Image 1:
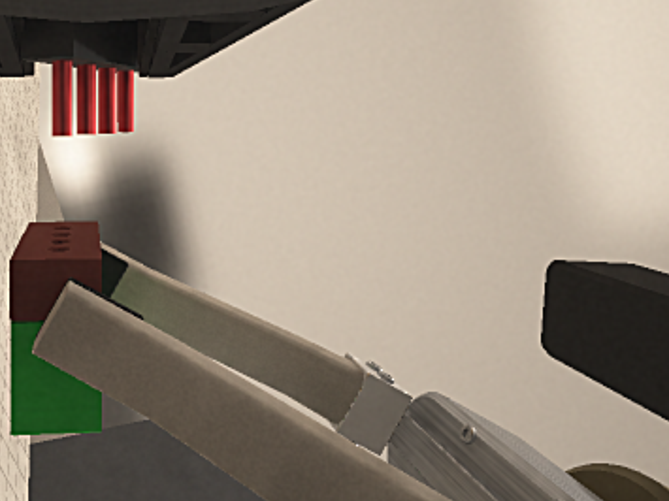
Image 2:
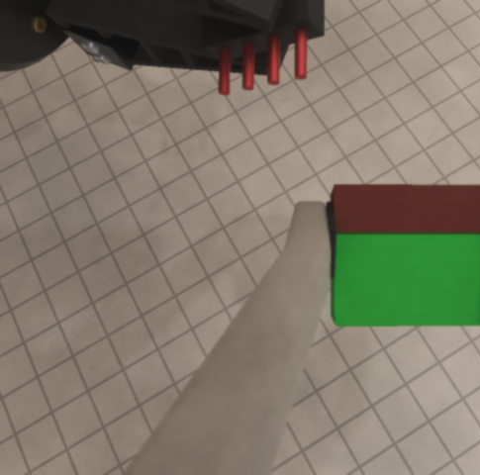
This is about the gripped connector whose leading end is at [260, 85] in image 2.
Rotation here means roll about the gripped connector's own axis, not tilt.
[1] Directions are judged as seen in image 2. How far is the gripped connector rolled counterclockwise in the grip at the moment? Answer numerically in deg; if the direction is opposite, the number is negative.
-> 28

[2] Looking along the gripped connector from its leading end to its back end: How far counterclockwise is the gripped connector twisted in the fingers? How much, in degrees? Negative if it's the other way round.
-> 28

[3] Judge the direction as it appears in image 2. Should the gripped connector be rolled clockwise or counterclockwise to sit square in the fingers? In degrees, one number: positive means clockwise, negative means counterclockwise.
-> 28
